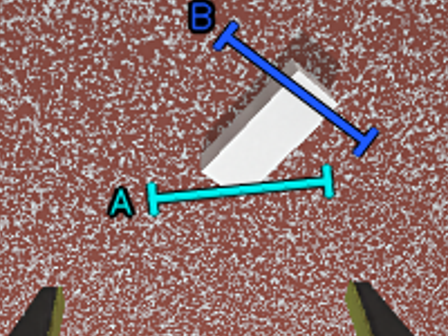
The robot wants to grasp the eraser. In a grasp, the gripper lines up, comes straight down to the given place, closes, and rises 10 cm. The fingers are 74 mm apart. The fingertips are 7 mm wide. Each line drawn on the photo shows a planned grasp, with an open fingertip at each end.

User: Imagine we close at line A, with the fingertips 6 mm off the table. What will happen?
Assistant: It slips out as the fingers close.
